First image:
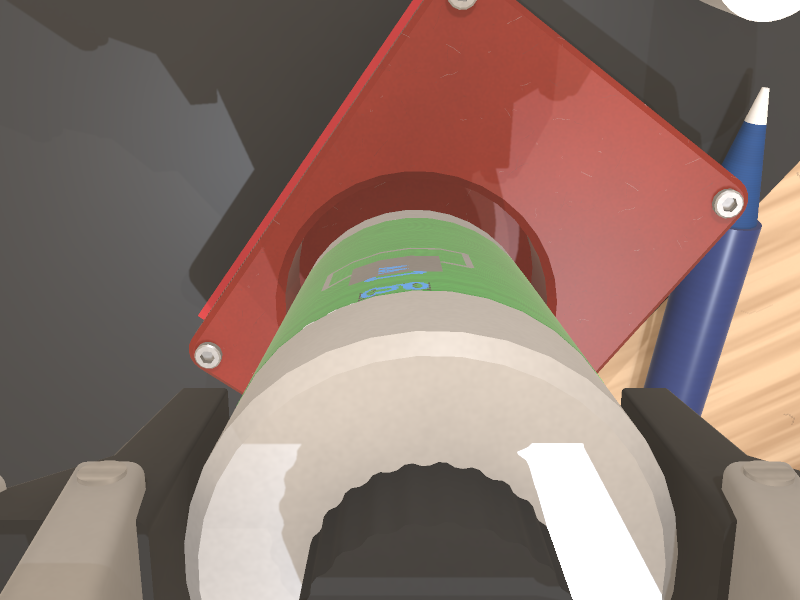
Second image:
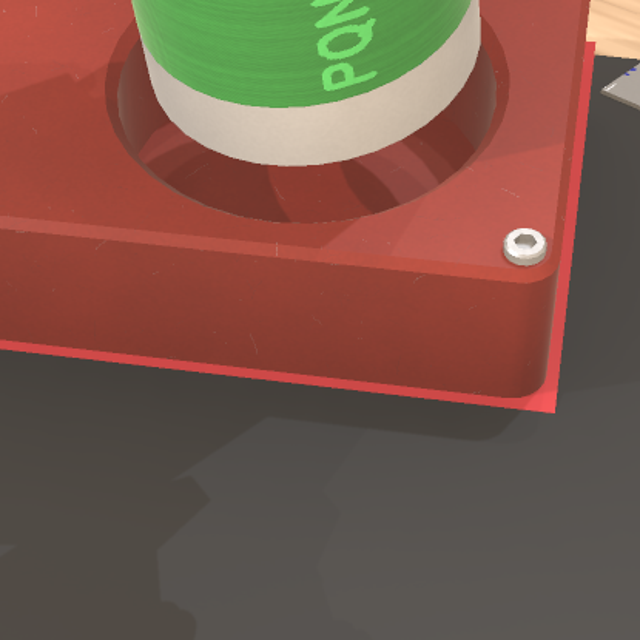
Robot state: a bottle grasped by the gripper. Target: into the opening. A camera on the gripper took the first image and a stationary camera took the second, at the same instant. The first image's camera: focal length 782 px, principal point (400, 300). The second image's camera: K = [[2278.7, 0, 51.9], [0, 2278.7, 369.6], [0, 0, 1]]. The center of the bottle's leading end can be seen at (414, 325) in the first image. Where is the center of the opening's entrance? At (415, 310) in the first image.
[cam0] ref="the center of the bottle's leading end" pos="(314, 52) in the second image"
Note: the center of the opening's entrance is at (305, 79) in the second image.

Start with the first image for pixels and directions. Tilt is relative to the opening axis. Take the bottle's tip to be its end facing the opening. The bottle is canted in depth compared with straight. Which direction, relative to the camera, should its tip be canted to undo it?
Toward the camera
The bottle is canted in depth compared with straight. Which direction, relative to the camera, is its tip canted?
Away from the camera
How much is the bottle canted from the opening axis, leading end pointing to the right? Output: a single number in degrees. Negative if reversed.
-1
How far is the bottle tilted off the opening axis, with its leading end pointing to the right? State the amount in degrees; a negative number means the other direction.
-1
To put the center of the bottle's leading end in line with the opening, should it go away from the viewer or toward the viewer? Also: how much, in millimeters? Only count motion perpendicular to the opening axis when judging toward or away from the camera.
Toward, 1.5 mm
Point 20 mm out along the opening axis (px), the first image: (416, 345)
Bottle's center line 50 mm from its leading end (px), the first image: (420, 405)
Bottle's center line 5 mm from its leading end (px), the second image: (310, 30)
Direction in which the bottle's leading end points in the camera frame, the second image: [0.20, 0.61, 0.76]
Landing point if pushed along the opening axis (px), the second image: (314, 77)
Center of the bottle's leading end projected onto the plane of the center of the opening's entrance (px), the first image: (414, 316)
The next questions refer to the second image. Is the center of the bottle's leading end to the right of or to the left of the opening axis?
Right
